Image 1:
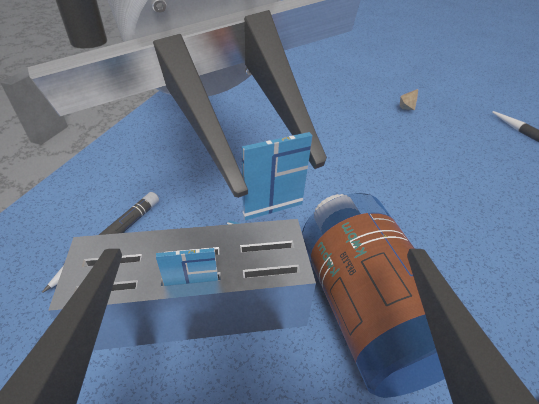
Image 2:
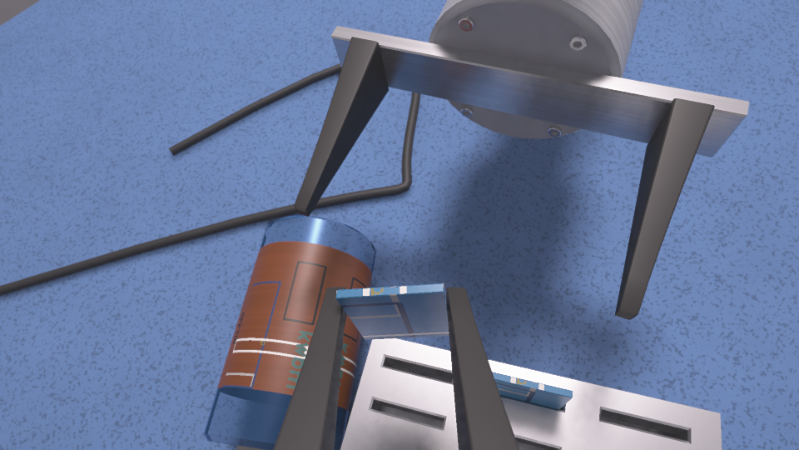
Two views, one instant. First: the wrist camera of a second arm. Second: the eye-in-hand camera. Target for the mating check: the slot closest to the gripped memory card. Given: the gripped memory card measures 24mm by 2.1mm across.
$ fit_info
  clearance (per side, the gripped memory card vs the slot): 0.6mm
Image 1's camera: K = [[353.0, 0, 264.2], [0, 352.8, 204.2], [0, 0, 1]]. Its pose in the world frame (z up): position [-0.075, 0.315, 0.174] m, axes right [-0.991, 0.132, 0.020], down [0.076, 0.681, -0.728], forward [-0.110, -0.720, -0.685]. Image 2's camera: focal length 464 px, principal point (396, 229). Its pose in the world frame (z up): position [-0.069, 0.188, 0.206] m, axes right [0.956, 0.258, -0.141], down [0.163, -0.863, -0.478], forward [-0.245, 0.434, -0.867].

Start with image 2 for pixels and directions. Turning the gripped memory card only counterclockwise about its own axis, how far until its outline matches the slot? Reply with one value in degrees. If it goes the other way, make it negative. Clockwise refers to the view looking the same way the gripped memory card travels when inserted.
-15

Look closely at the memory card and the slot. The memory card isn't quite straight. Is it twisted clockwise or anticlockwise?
anticlockwise
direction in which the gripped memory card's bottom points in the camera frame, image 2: [0.15, 0.49, 0.86]
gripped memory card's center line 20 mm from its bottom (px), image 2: (396, 309)
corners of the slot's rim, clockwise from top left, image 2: (384, 356), (453, 372), (451, 382), (382, 365)
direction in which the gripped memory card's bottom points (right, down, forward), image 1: [-0.03, 0.72, 0.69]

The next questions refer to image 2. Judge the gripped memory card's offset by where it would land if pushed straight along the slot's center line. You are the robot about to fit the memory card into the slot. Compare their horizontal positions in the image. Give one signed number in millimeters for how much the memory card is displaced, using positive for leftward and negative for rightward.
-1.3 mm

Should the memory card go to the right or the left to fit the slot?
It should go to the left.
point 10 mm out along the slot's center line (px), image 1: (272, 257)
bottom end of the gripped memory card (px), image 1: (273, 210)
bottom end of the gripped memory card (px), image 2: (407, 334)
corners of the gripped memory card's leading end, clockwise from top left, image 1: (242, 217), (299, 201), (302, 204), (244, 221)
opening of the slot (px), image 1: (271, 271)
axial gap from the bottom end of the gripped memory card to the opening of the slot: 40.4 mm

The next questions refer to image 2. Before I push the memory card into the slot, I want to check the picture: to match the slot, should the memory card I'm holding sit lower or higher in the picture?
lower

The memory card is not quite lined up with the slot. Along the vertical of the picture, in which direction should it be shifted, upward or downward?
Downward
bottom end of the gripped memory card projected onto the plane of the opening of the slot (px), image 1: (269, 273)
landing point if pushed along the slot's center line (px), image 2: (421, 366)
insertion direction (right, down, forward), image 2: [0.14, 0.48, 0.87]
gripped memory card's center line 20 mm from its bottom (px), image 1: (276, 169)
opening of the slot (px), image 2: (417, 369)

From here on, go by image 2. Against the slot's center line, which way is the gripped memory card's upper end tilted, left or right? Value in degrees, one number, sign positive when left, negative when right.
0
